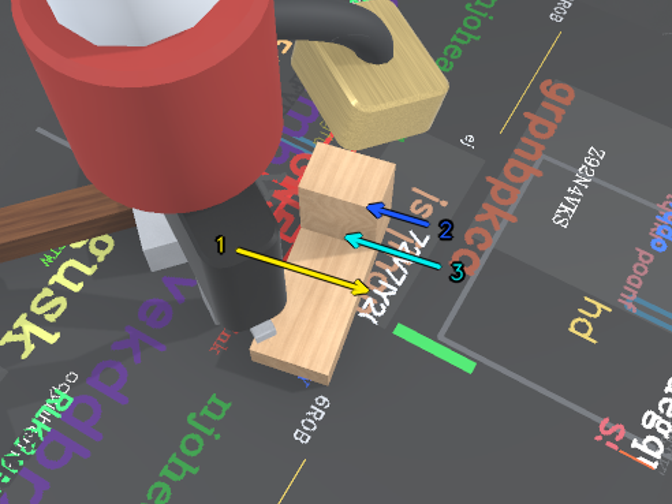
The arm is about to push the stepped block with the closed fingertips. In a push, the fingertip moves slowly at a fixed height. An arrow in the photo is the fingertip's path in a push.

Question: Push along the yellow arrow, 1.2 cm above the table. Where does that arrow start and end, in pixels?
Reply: From [238, 250] to [366, 290]

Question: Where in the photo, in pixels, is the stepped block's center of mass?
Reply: [333, 245]

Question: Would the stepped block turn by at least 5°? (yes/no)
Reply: yes
